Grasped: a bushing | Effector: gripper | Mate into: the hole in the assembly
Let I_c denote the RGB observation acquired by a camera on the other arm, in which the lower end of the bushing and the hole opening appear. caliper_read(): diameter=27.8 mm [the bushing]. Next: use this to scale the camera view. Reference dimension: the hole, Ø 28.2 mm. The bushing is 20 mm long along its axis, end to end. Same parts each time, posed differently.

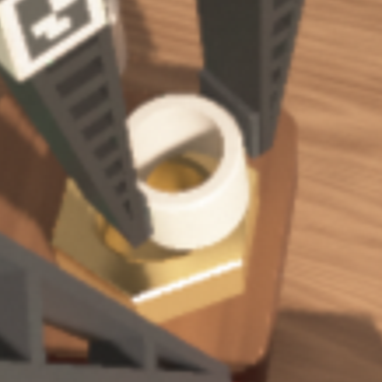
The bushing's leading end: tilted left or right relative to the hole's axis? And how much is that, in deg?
Right, 4°
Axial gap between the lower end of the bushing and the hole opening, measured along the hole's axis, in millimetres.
4.9 mm

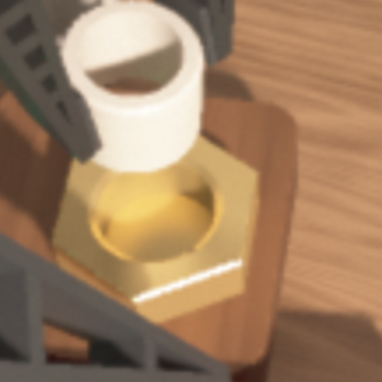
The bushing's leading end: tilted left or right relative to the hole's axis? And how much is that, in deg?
Left, 5°
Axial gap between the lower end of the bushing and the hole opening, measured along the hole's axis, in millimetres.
28.1 mm

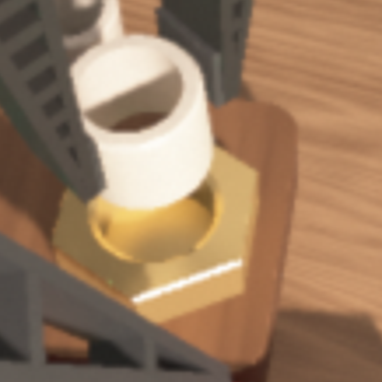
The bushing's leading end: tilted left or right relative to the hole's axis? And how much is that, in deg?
Right, 2°
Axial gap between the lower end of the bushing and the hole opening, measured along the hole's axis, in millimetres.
28.0 mm

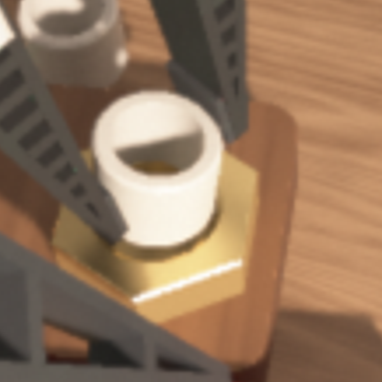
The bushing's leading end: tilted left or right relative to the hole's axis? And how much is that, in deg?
Left, 9°
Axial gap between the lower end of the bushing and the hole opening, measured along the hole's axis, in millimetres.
3.8 mm

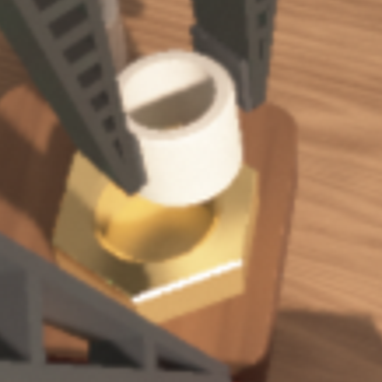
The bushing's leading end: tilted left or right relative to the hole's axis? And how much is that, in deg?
Right, 2°
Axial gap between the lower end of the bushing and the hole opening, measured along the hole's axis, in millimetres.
7.6 mm

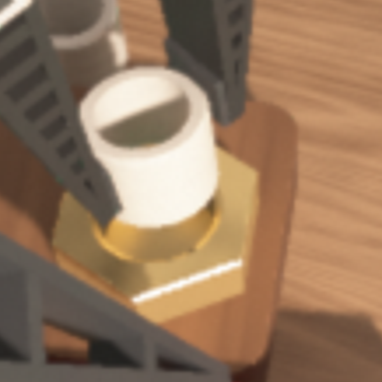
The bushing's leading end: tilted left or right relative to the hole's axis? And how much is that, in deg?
Right, 2°
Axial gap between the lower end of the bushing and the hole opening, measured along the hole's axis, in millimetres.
12.3 mm

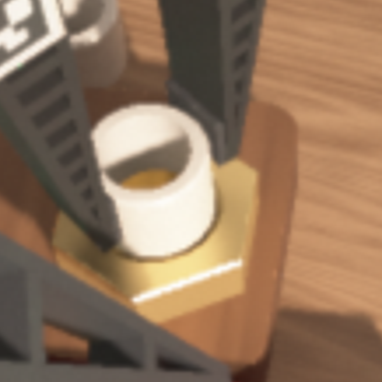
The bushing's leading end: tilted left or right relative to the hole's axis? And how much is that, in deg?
0°
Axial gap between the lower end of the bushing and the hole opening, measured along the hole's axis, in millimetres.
0.1 mm

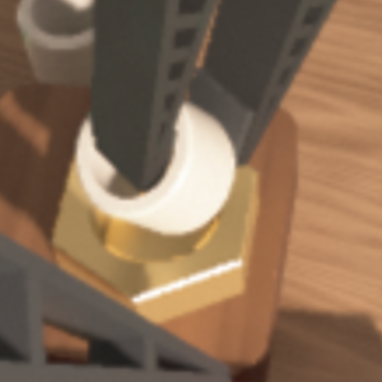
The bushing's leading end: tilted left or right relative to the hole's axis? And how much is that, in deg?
Right, 26°
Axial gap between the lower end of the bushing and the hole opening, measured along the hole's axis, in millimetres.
14.8 mm
